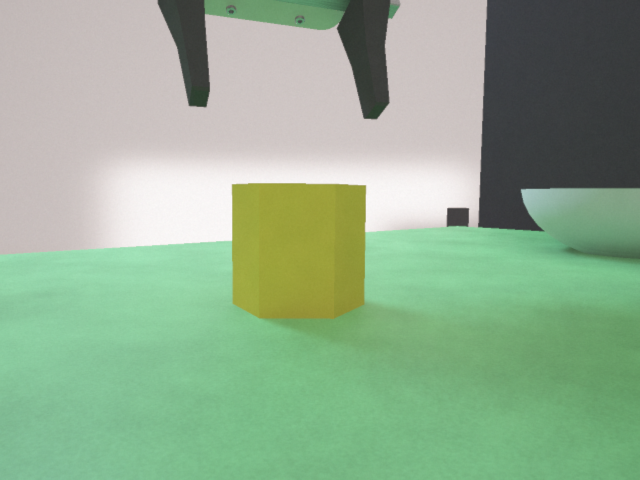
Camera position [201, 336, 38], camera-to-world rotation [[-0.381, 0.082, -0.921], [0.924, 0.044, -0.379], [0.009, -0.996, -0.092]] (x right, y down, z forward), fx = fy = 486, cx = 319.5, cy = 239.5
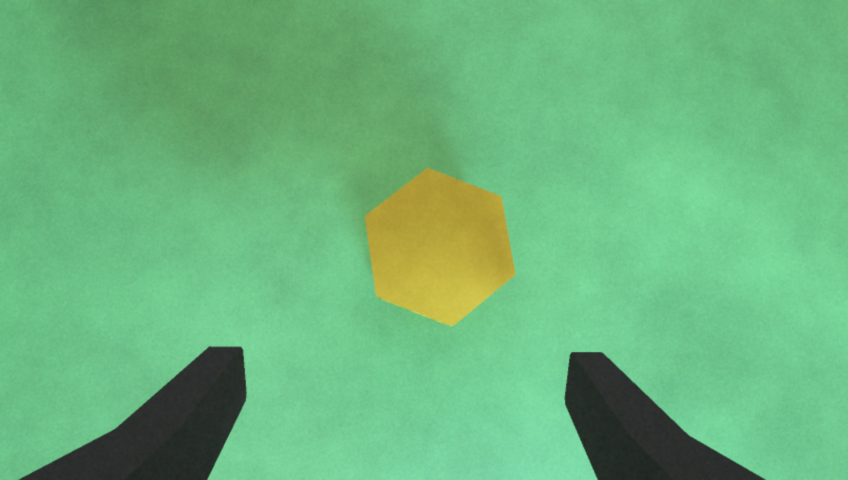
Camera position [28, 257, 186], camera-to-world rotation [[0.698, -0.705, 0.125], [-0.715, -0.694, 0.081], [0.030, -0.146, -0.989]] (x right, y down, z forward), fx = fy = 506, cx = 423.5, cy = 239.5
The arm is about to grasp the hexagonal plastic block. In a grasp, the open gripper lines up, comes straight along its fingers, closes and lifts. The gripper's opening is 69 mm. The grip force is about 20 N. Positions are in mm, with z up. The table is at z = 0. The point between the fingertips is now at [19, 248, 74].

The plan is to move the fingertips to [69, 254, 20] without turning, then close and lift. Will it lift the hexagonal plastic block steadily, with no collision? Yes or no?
No
